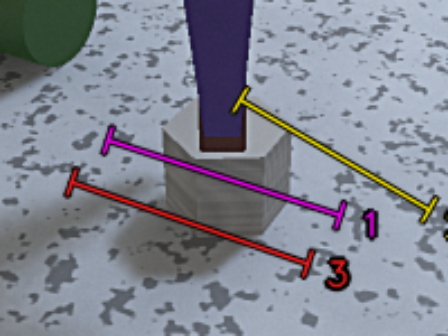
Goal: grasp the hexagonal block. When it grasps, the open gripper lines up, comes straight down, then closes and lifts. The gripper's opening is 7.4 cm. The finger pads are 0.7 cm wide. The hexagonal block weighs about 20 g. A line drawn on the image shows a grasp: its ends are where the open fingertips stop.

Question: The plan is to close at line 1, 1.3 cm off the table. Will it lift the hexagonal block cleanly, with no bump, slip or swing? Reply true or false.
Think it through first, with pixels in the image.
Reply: Open fingertips: [108, 140] and [340, 215]
Way in: clear.
The fingers overlap it by 1.3 cm from their tips.
Width at the pads: 3.0 cm
Once gripped, the pads press on it head-on.
Weight: about 20 g
Center of mass: [227, 165], 0.6 cm horizontally from the middle of where it's gripped
The pads can hold that.
Answer: true
